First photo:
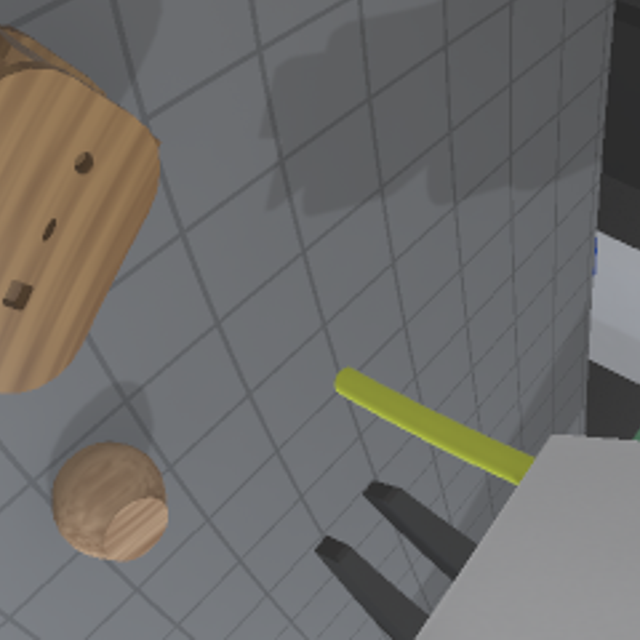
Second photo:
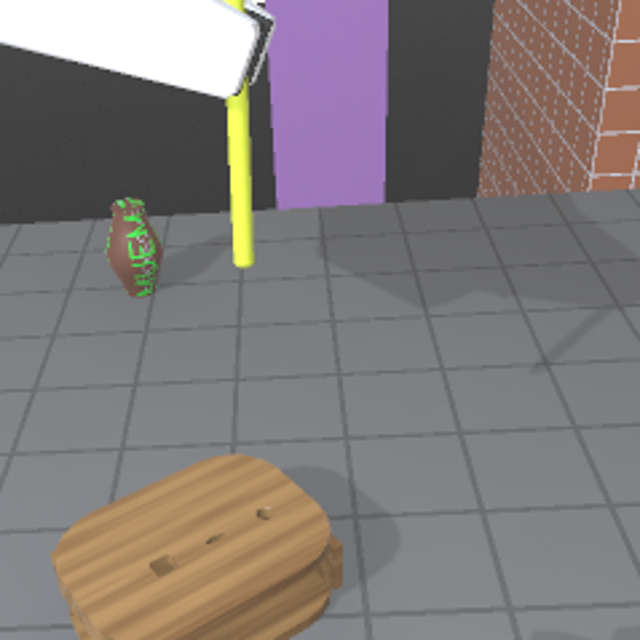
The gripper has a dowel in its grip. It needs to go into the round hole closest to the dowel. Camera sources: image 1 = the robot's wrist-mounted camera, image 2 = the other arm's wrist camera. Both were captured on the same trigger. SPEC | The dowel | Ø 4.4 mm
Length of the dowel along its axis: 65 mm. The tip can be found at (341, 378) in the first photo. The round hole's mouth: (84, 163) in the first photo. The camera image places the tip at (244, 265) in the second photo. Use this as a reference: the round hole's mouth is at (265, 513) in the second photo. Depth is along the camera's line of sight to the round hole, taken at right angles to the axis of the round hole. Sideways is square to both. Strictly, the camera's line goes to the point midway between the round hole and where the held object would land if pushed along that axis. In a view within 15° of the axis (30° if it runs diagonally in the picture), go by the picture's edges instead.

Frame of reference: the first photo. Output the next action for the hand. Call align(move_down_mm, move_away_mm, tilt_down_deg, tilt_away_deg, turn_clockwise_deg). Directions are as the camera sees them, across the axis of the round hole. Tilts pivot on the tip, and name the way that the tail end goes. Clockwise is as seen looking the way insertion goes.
align(0.0, 0.0, 5, 8, 0)

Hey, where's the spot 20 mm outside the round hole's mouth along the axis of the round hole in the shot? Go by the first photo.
(134, 211)

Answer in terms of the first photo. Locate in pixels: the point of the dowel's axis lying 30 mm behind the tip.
(508, 463)

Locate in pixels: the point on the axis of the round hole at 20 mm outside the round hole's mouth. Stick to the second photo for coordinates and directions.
(260, 456)

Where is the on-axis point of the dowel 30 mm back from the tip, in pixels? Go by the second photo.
(238, 126)

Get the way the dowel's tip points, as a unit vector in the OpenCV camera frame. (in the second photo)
[0.03, 0.89, 0.46]

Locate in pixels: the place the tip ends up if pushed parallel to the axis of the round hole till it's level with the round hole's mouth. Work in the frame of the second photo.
(265, 512)

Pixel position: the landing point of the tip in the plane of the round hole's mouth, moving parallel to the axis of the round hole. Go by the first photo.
(84, 162)

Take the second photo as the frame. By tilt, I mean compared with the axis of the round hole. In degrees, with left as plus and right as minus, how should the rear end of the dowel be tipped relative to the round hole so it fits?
+2°

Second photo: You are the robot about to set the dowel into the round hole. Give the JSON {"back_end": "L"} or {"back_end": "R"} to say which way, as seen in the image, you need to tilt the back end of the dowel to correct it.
{"back_end": "L"}
